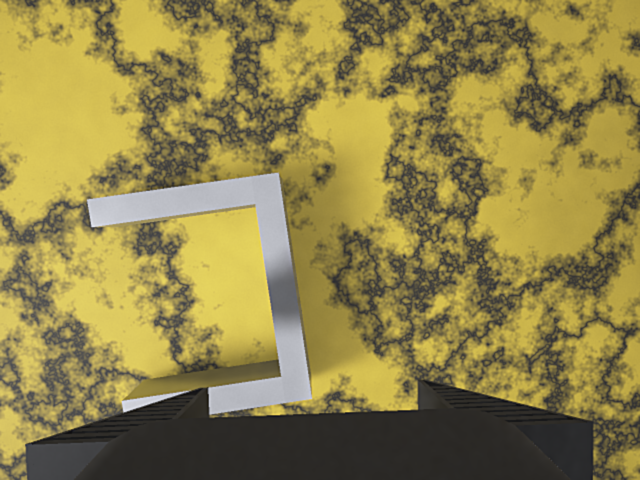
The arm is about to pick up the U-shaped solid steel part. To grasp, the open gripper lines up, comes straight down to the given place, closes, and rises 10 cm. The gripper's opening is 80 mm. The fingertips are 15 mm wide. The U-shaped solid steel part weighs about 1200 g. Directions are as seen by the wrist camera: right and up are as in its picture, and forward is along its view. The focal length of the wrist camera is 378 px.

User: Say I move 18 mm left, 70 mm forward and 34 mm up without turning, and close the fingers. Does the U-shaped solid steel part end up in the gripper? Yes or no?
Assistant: No

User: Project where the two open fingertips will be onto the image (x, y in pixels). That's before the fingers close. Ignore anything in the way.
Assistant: [214, 291] and [355, 287]

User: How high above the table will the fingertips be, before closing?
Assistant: 33 mm

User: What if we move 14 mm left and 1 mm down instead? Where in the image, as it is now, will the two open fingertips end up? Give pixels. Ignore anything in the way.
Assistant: [171, 408] and [380, 400]

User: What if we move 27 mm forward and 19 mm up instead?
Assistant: [226, 337] and [402, 331]

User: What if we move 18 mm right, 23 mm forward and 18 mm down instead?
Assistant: [265, 423] and [444, 416]

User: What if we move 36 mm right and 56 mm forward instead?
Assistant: [308, 359] and [457, 354]

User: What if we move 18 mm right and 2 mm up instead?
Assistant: [255, 401] and [463, 393]

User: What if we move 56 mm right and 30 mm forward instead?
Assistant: [349, 378] and [521, 371]

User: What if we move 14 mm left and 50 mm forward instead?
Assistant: [210, 363] and [365, 358]

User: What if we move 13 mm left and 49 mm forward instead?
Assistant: [211, 364] and [367, 358]
